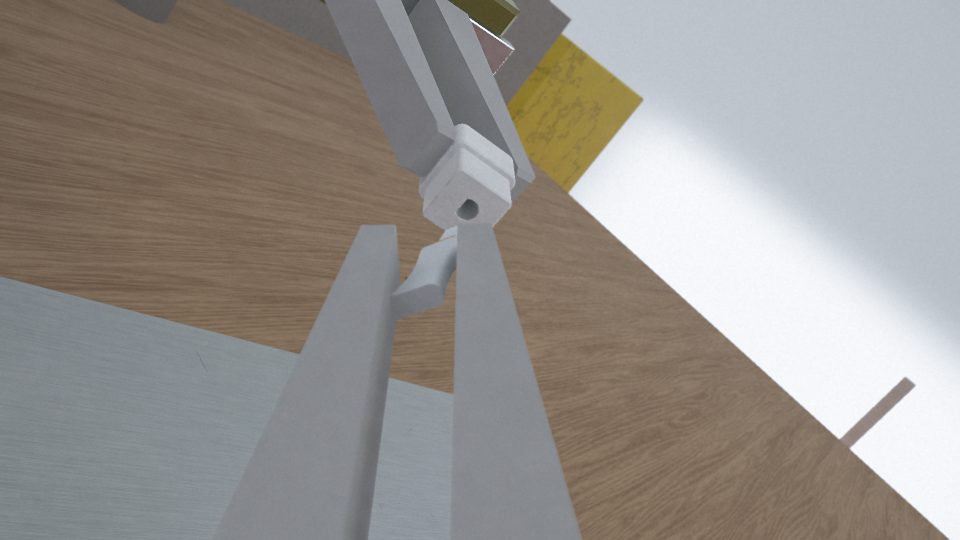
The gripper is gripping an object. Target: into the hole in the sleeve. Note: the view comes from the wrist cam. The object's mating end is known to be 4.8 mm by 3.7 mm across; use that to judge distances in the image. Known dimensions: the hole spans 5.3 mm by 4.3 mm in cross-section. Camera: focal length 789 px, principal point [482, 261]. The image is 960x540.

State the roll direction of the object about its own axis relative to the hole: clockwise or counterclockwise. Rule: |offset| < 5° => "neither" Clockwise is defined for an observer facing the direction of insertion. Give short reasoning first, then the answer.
Across its tip, its midline runs from [453, 224] to [460, 239]
Matched to the hole, that would run from [450, 226] to [463, 237]
So it's rolled about 27° clockwise
=> clockwise
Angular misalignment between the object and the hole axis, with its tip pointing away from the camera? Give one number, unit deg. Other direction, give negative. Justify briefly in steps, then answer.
Tip at [457, 232]
30 mm back along its center line: [422, 288]
If it were straight, that would be at [455, 312]
The difference has a component of 21.0 px towards the camera
At about 4.68 px/mm, that's 21.0 / 4.68 = 4.5 mm
Its rear end leans asin(4.5 / 30) = 9° that way, so its tip points away from the camera
=> 9
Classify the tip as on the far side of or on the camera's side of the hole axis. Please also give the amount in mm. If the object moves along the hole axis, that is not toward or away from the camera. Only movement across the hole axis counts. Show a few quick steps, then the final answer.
Tip at [457, 232], hole at [467, 210]
Gap along the axis ≈ 13.2 mm
Pushed straight in, it lands at [457, 204]
Its miss has a component of 6.0 px towards the camera
Scale that way ≈ 3.94 px/mm
Offset = 6.0 / 3.94 = 1.5 mm
=> camera's side, 1.5 mm
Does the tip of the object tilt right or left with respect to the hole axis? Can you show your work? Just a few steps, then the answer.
Tip at [457, 232]
30 mm back along its center line: [422, 288]
If it were straight, that would be at [455, 312]
The difference has a component of 33.2 px left
At about 5.62 px/mm, that's 33.2 / 5.62 = 5.9 mm
Its rear end leans asin(5.9 / 30) = 11° that way, so its tip points right
=> right
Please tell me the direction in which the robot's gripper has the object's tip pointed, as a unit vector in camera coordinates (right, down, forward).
[0.18, -0.37, 0.91]
